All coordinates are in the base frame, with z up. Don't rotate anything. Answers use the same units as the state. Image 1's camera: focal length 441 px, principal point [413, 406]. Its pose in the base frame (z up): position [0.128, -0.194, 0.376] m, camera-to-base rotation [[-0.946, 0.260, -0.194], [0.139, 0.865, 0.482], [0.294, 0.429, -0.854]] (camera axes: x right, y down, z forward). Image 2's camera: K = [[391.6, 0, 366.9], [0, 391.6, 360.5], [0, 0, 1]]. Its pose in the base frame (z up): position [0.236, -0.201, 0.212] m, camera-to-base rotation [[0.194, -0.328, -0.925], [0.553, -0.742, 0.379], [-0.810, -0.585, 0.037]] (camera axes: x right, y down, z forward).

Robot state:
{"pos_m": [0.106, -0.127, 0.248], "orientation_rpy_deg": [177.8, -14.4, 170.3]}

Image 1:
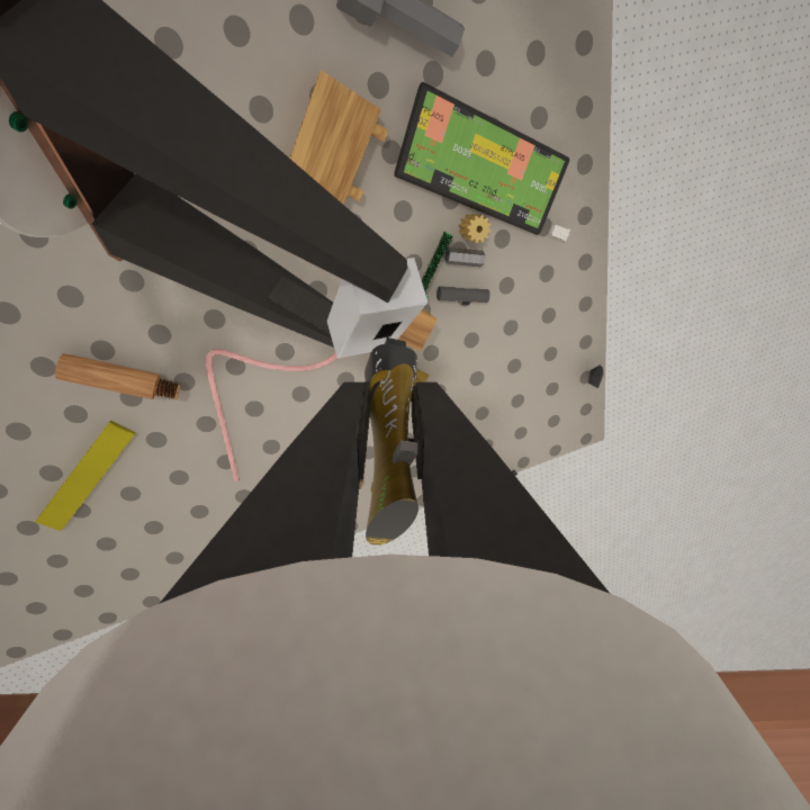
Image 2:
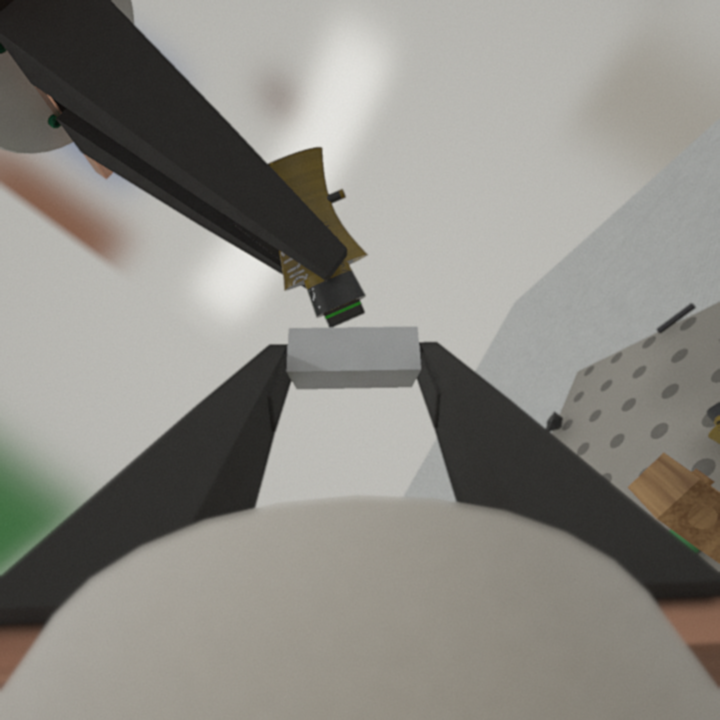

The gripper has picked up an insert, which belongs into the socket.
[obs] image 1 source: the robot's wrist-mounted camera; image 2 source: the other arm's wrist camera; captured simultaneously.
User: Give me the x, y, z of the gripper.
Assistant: [0.106, -0.127, 0.248]
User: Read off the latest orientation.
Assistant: [177.8, -14.4, 170.3]
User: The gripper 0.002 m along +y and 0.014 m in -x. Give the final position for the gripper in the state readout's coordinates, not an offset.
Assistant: [0.092, -0.125, 0.248]
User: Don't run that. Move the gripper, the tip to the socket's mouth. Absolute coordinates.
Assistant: [0.105, -0.133, 0.242]
